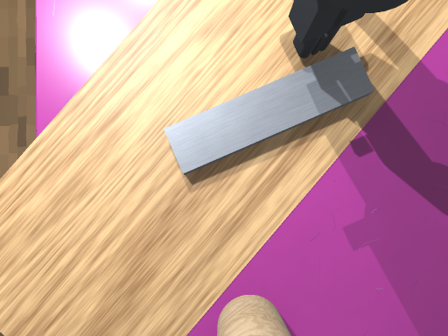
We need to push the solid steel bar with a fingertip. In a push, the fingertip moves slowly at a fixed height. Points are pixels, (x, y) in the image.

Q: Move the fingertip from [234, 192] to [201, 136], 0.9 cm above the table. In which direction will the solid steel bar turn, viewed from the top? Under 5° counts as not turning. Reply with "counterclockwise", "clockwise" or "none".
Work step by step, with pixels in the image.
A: In the image, it goes mostly up.
The center of mass is at [268, 111].
The push's line passes left of the center of mass.
Pushing up, left of the center of mass, turns it clockwise.
Answer: clockwise
